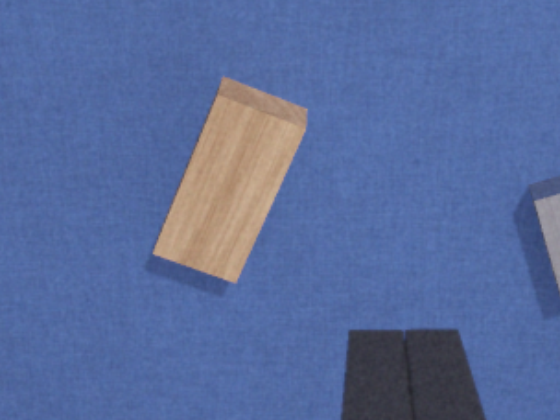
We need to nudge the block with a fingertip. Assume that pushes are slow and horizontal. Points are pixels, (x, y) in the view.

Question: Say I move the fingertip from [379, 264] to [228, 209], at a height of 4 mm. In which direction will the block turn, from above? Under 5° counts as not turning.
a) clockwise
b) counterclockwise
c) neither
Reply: a
